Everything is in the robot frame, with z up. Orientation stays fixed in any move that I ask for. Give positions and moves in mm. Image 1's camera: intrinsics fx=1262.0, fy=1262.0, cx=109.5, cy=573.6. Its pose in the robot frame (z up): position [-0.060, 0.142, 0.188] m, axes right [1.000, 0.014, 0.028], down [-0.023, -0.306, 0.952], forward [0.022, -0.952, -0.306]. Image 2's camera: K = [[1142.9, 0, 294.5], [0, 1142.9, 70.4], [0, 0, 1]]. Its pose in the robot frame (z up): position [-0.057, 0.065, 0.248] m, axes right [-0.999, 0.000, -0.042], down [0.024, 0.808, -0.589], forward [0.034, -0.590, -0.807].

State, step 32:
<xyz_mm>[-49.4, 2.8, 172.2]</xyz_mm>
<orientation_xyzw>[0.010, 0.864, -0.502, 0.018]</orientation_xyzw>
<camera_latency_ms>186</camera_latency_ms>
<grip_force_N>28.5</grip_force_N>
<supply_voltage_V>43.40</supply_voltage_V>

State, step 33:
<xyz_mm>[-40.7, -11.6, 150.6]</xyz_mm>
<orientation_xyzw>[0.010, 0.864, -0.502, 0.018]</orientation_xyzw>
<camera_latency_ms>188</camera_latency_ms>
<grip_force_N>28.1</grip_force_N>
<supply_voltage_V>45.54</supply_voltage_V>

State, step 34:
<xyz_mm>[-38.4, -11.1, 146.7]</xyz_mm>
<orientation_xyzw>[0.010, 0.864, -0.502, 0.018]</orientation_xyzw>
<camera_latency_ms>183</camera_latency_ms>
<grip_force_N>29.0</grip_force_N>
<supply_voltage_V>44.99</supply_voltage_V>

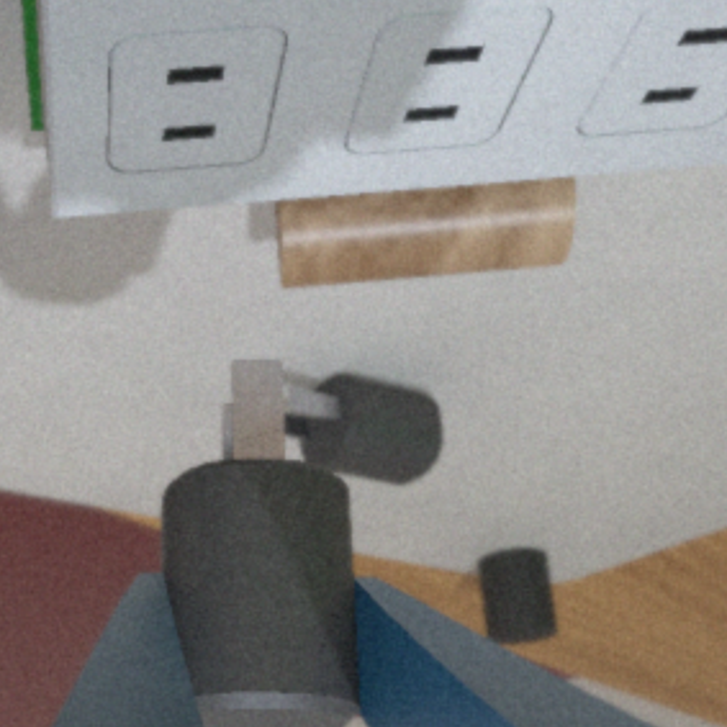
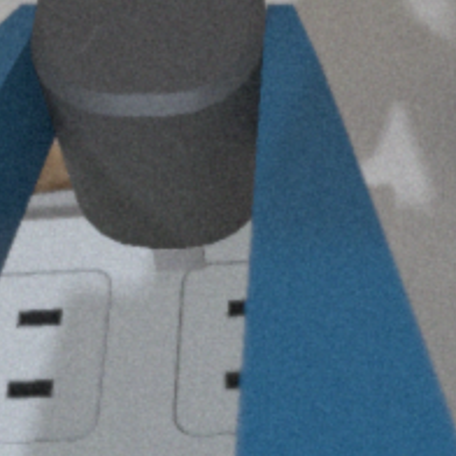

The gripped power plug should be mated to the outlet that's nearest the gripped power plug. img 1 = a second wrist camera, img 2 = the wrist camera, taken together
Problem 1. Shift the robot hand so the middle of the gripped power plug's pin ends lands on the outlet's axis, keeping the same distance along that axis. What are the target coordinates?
[-40.3, -13.5, 146.8]

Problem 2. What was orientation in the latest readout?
[0.010, 0.864, -0.502, 0.018]

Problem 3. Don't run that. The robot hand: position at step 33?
[-40.7, -11.6, 150.6]

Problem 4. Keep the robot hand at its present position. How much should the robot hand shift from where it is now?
[0.0, 0.0, 0.0]
